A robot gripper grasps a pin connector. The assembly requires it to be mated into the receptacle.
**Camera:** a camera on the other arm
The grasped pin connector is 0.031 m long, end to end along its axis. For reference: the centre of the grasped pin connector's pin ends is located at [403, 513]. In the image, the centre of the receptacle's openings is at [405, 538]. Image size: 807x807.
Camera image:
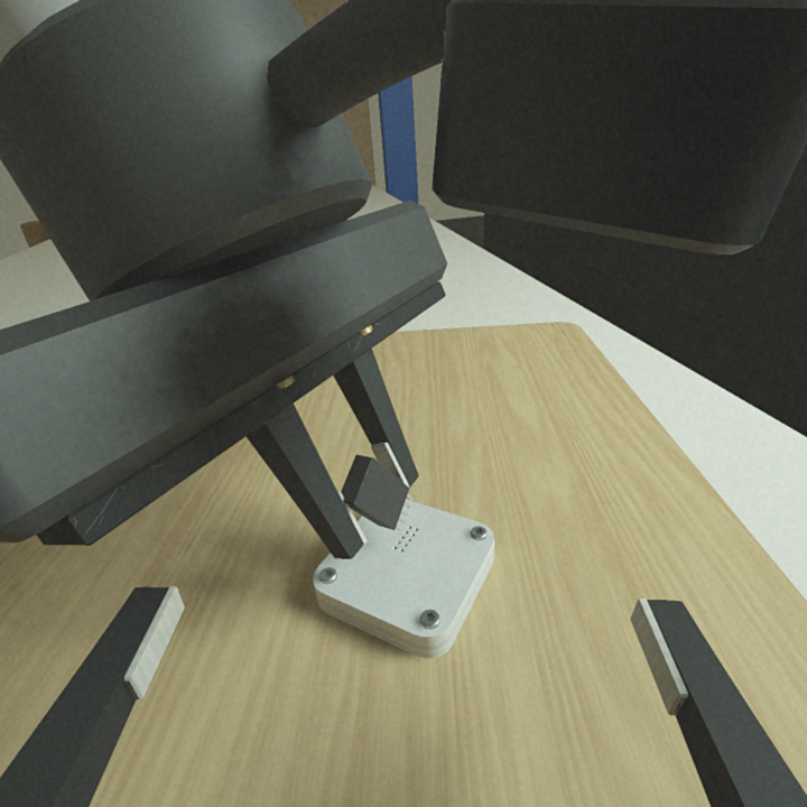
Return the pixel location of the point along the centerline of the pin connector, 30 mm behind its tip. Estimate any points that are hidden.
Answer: [356, 479]
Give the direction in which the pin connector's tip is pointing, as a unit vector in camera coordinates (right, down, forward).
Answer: [0.43, 0.48, 0.77]
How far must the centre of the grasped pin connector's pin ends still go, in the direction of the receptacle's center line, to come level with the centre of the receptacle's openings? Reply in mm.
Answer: 10.9 mm
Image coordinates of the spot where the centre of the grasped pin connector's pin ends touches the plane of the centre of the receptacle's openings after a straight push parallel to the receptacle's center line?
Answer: [405, 538]
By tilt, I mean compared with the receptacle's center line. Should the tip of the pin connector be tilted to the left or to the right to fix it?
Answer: The tip should be tilted to the left.
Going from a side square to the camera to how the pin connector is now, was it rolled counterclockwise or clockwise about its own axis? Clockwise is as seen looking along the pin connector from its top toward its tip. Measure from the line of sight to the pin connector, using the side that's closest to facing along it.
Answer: counterclockwise
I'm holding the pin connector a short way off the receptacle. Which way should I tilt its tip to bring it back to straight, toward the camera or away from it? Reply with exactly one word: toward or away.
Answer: toward
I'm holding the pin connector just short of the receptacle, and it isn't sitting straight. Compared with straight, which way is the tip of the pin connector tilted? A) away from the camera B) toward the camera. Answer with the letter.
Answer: A
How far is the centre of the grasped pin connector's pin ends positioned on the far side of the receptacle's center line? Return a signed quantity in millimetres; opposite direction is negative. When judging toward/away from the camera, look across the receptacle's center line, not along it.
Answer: 0.0
